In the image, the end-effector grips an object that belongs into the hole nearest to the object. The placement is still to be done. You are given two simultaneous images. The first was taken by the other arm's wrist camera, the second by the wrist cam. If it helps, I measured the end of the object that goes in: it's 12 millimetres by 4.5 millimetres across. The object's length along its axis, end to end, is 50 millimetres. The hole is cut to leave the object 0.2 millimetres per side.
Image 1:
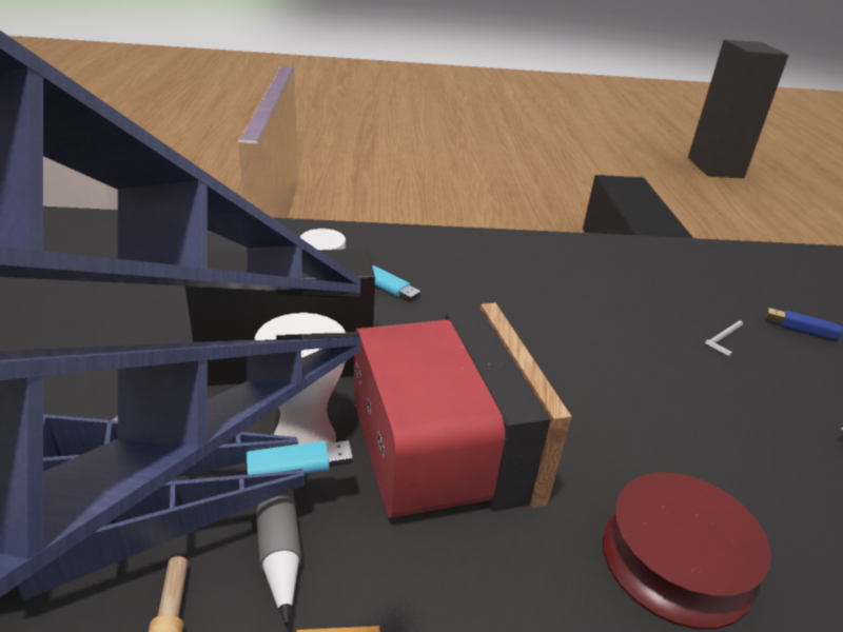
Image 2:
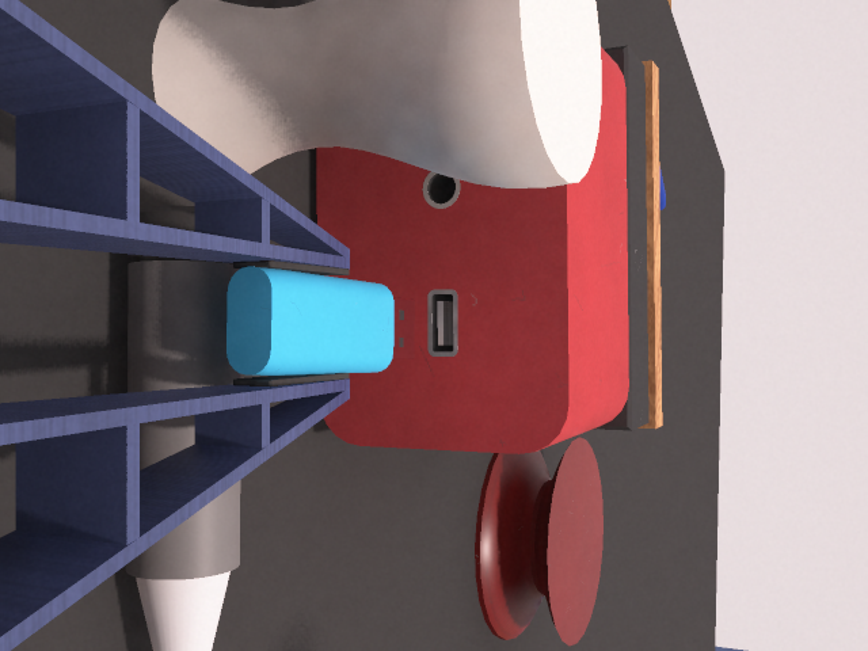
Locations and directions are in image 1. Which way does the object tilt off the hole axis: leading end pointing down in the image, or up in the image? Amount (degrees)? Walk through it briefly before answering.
Leading end at x=350, y=451
50 mm back along its center line: x=248, y=466
If it were straight, that would be at x=248, y=467
The difference has a component of 0.4 px up in the image
At about 2.1 px/mm, that's 0.4 / 2.1 = 0.2 mm
Its rear end leans asin(0.2 / 50) = 0° that way
Answer: 0°
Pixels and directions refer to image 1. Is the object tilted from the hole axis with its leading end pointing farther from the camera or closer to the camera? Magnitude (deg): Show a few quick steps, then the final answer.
If it were straight, the object would be seen about 82° from end-on
It's seen about 84° from end-on
Its rear end leans 84 - 82 = 2° farther from the camera, so its leading end points closer to the camera
Answer: 2° closer
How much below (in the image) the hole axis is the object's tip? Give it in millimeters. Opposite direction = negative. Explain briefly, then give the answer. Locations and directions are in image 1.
Leading end at x=350, y=451, hole at x=380, y=443
Gap along the axis ≈ 15.8 mm
Pushed straight in, it lands at x=381, y=447
Its miss has a component of 3.5 px down in the image
Scale that way ≈ 1.99 px/mm
Offset = 3.5 / 1.99 = 1.8 mm
Answer: 1.8
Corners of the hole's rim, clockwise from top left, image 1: x=378, y=432, x=383, y=449, x=383, y=456, x=378, y=439
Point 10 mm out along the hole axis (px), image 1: x=361, y=446
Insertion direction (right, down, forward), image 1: [0.96, -0.09, 0.26]
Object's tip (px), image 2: x=405, y=329
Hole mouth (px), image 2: x=442, y=323
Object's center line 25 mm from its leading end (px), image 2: x=338, y=325
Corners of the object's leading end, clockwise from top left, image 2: x=395, y=299, x=415, y=299, x=414, y=359, x=394, y=359
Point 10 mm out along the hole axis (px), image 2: x=422, y=323
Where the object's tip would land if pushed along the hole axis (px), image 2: x=437, y=329
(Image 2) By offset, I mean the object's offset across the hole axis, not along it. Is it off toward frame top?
No
